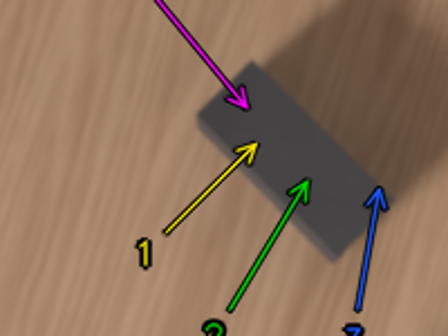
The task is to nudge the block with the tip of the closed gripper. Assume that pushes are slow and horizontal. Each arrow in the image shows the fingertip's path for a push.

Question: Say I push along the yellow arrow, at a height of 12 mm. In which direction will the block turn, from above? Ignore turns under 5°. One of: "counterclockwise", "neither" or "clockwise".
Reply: clockwise
